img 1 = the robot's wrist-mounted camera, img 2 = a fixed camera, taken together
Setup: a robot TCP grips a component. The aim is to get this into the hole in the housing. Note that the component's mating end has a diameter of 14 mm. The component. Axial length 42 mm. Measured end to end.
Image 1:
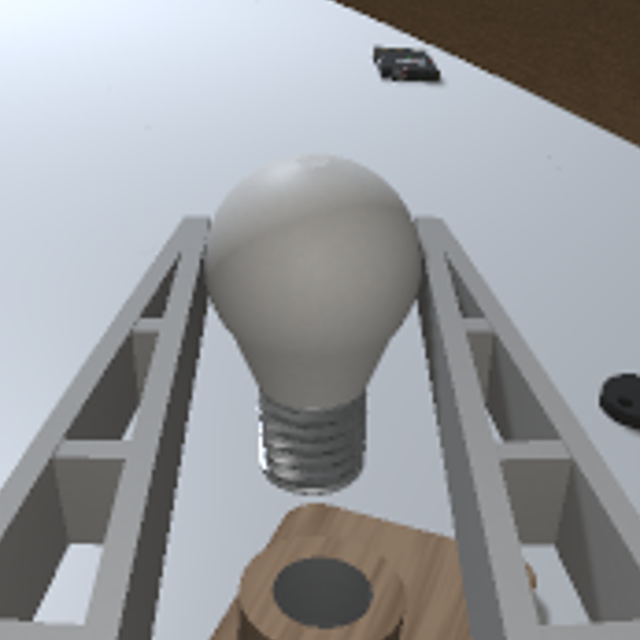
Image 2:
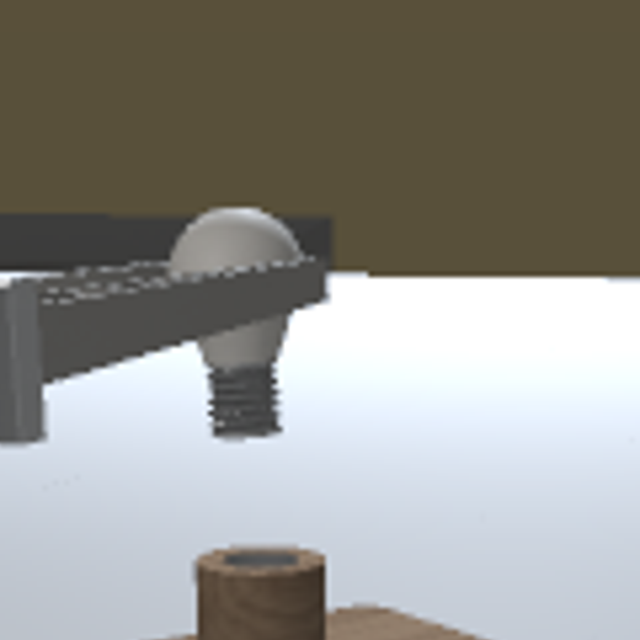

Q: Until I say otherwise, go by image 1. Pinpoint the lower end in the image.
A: (312,464)

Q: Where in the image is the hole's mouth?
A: (322,591)

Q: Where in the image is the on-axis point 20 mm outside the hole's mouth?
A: (333,487)

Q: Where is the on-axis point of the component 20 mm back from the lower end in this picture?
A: (312,334)

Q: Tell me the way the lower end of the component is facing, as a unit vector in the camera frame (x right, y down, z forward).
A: [0.00, 0.88, 0.48]

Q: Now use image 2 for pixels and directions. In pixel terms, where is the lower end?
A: (246,433)

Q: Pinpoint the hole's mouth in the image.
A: (260,559)

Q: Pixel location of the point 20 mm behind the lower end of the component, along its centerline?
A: (239,327)

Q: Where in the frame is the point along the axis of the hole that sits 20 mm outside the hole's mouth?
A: (259,455)

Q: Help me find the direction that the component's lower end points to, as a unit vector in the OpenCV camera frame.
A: [0.06, 0.99, 0.14]

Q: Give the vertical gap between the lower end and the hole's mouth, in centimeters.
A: 2.4

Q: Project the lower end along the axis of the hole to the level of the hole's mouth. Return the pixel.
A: (248,557)

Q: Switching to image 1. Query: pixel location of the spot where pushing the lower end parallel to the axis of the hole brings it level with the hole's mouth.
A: (301,590)

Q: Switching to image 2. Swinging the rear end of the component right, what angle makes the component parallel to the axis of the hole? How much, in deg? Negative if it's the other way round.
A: 3.1

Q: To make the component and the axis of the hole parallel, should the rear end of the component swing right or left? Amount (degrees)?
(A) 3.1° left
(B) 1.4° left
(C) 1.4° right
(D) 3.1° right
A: D

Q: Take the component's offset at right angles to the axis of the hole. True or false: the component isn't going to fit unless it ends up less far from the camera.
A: True

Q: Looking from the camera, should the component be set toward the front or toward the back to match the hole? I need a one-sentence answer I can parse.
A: It should be set toward the front.

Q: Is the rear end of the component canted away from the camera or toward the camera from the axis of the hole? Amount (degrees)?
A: 2.0° away
